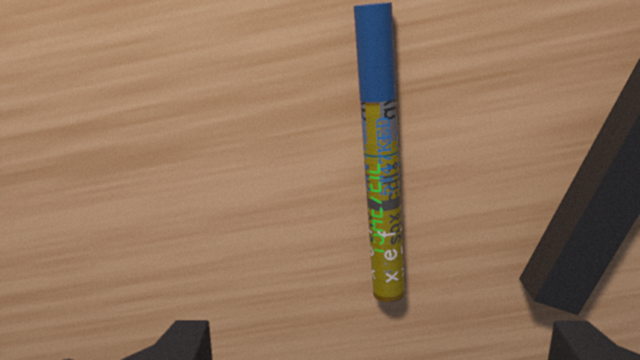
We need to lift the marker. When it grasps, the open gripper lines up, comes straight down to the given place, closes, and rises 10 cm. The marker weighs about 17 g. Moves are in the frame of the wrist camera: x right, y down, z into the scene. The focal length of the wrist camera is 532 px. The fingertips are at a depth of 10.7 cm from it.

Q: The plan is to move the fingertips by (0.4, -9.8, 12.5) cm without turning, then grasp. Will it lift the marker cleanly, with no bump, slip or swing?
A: Yes

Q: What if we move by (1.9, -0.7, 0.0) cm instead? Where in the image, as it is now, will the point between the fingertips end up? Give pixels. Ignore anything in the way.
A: (475, 305)

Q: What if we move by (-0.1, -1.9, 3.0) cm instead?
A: (362, 234)

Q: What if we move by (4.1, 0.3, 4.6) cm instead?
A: (504, 302)

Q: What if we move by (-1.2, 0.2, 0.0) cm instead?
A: (318, 351)
